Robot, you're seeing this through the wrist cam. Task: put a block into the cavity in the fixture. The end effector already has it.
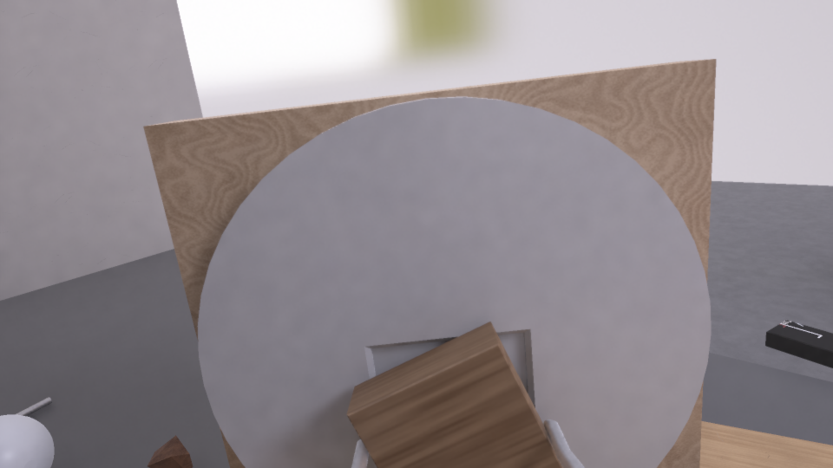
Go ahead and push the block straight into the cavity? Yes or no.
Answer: No. Swing the block's tail end 6° away from the camera, pivoting on its leading end. Twist it 21° clockwise, as seen from its tail end. Then slide it straight in.
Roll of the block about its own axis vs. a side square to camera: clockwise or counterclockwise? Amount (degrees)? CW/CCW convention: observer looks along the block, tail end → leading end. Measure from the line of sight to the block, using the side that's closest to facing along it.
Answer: Counterclockwise, 21°
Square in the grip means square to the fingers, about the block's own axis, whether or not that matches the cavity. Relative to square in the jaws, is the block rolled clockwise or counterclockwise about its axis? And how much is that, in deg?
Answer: Counterclockwise, 21°
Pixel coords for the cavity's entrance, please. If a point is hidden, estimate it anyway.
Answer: (454,409)
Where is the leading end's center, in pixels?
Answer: (455,416)
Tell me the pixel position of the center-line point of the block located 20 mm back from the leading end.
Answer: (459,447)
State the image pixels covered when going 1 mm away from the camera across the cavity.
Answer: 2.3
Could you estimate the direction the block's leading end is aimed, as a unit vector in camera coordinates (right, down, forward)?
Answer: [0.01, -0.18, 0.98]
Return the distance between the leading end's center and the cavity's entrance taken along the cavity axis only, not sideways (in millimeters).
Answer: 4.4 mm
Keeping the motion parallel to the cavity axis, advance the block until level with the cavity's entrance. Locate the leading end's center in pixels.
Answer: (454,409)
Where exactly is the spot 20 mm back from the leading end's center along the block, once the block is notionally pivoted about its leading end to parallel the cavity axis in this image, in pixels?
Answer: (460,453)
